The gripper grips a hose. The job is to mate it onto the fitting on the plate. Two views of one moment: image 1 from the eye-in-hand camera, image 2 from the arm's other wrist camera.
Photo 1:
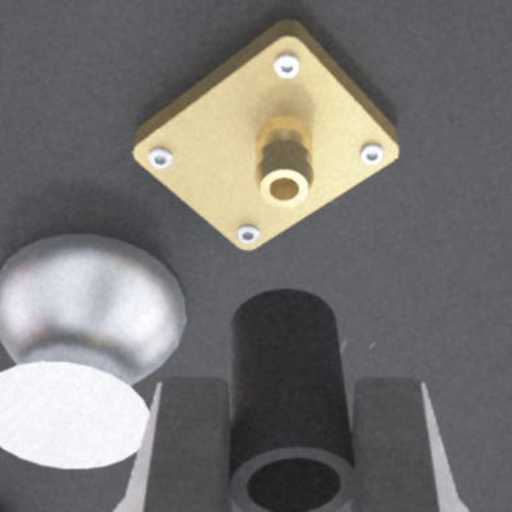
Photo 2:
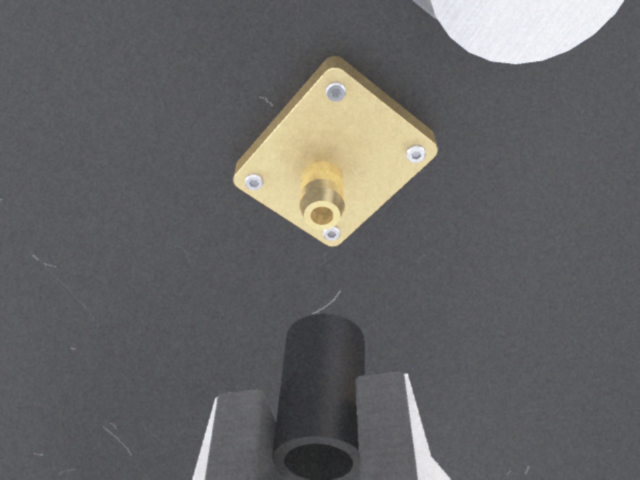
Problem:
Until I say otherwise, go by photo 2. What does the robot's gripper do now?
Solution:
Tilt the hose's back end 2° to the right, pivoting on its leading end. Move the hose 1.0 mm to the left and 3.9 mm nearer to the camera. Then push it straight on.
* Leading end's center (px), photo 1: (283, 326)
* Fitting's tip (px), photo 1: (284, 189)
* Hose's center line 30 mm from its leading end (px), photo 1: (293, 481)
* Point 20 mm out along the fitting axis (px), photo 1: (284, 254)
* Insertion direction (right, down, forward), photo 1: [-0.01, -0.62, 0.79]
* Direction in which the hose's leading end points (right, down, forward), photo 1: [-0.05, -0.60, 0.80]
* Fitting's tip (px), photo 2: (322, 215)
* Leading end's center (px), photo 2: (325, 339)
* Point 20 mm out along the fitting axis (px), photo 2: (321, 263)
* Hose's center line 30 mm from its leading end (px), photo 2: (318, 459)
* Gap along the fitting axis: 42.1 mm
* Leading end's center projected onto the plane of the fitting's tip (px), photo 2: (325, 226)
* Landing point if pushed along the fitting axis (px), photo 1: (282, 174)
